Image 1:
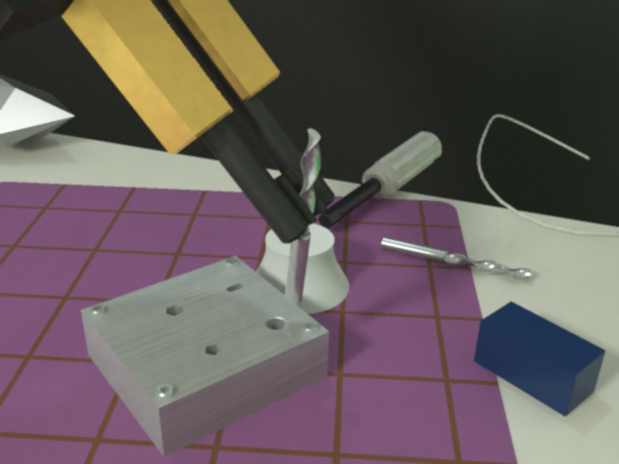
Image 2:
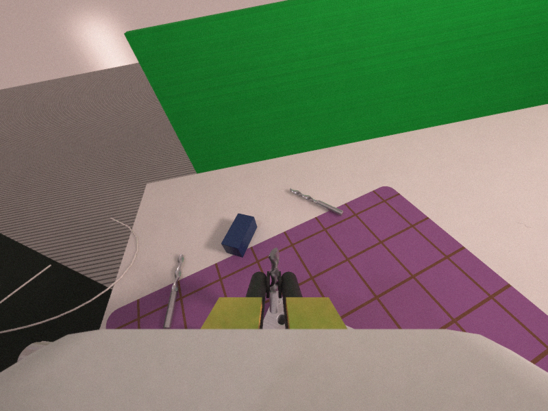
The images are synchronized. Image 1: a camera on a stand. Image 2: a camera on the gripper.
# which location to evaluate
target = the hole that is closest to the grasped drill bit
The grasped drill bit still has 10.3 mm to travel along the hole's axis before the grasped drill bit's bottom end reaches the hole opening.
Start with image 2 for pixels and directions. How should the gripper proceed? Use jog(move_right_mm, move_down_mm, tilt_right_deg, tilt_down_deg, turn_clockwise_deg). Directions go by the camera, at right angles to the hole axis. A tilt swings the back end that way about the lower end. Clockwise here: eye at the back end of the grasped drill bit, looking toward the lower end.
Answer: jog(5.6, 5.0, -7, 9, 0)

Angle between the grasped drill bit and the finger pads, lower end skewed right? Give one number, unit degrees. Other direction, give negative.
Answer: 0
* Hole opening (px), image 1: (275,323)
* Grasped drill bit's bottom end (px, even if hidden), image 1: (293,299)
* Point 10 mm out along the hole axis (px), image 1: (275,303)
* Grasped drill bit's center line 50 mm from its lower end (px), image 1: (305,204)
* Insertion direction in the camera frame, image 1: [-0.02, 0.87, 0.49]
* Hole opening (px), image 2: (281,319)
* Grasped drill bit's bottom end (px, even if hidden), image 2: (273,310)
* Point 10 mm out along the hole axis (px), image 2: (280,316)
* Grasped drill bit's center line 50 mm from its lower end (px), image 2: (273,278)
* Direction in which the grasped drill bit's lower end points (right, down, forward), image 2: [0.00, 0.76, 0.65]
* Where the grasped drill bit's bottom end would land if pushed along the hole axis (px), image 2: (275,313)
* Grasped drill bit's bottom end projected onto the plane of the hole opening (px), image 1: (293,319)

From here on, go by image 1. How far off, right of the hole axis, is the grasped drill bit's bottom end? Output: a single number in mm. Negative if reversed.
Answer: +7.2

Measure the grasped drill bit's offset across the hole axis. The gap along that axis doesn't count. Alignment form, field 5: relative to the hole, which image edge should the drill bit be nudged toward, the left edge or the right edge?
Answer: Left edge
